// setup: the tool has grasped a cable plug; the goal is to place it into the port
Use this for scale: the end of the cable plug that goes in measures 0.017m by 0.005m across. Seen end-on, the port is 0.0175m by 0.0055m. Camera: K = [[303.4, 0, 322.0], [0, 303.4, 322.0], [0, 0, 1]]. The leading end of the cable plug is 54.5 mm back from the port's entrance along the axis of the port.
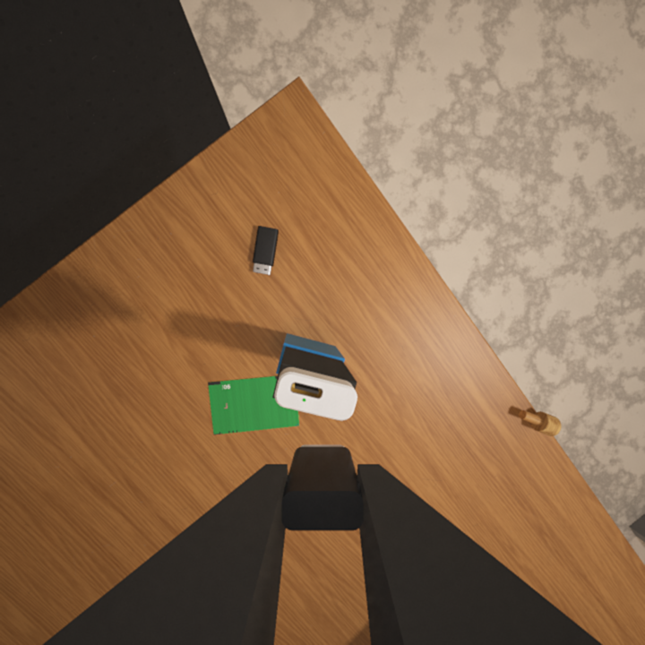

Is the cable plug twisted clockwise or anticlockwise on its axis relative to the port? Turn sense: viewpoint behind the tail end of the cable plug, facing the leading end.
anticlockwise
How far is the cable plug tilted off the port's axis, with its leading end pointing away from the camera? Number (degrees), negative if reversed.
11.3
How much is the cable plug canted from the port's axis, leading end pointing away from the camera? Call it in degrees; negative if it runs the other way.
11.3
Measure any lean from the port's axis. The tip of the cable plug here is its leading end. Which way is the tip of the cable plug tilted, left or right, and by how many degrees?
Right, 3.3 degrees
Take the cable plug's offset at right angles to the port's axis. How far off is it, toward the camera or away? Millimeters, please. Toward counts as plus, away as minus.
-7 mm
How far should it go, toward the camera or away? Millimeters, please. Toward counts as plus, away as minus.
+7 mm
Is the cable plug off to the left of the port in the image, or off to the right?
It's off to the right.
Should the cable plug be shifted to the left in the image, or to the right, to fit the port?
It should be shifted to the left.
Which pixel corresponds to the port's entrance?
(306, 390)
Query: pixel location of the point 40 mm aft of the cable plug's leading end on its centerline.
(322, 504)
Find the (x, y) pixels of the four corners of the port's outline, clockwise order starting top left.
(292, 381), (323, 389), (320, 398), (290, 391)
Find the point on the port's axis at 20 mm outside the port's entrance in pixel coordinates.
(308, 403)
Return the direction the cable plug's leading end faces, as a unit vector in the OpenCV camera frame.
[0.00, 0.10, 1.00]
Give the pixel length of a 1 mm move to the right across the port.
1.8
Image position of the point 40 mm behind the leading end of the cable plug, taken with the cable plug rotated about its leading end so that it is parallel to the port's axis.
(335, 534)
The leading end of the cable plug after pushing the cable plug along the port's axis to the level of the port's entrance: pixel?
(314, 401)
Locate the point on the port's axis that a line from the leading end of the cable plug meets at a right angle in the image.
(311, 435)
